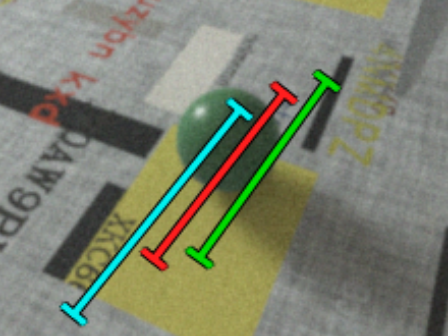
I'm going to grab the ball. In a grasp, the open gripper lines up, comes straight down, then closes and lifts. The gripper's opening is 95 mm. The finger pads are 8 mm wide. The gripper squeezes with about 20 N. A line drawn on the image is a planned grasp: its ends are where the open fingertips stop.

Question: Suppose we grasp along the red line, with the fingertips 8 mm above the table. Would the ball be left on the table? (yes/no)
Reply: no
